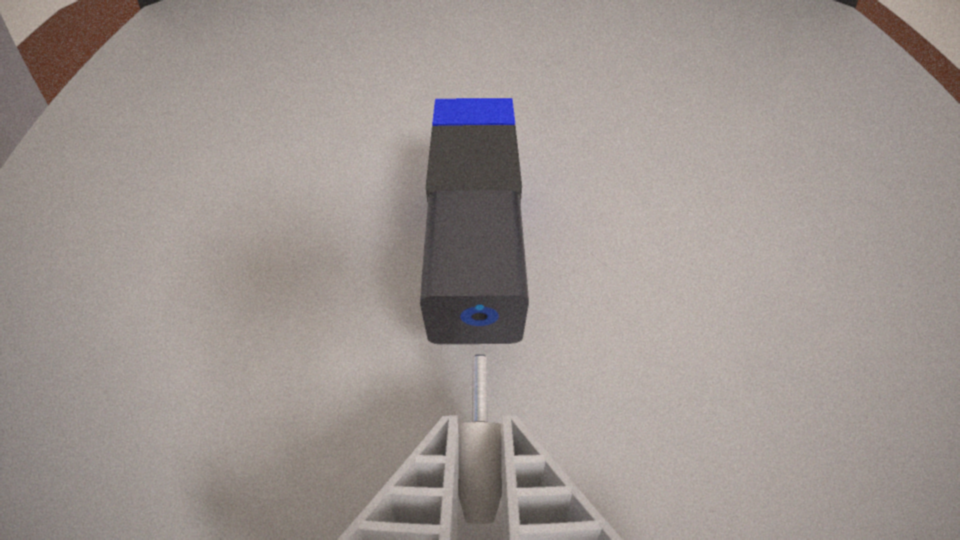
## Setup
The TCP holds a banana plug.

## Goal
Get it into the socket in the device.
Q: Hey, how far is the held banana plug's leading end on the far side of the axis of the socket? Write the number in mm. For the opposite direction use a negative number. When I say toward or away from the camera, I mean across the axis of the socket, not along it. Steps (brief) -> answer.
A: Tip at (480, 355), socket at (479, 316)
Gap along the axis ≈ 10.3 mm
Pushed straight in, it lands at (479, 321)
Its miss has a component of 4.8 px further from the camera
Scale that way ≈ 1.83 px/mm
Offset = 4.8 / 1.83 = 2.6 mm
So: 2.6
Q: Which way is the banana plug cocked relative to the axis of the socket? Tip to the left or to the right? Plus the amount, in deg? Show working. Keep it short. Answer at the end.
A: Tip at (480, 355)
30 mm back along its center line: (480, 471)
If it were straight, that would be at (481, 468)
The difference has a component of 1.4 px to the left
At about 4.16 px/mm, that's 1.4 / 4.16 = 0.3 mm
Its back end leans asin(0.3 / 30) = 1° that way, so its tip points to the right
So: Right, 1 deg
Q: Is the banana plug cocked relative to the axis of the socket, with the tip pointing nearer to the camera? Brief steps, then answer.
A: If it were straight, the banana plug would be seen about 65° from end-on
It's seen about 76° from end-on
Its back end leans 76 - 65 = 11° further from the camera, so its tip points nearer to the camera
So: Yes
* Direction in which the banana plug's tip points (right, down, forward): [0.00, -0.91, 0.41]
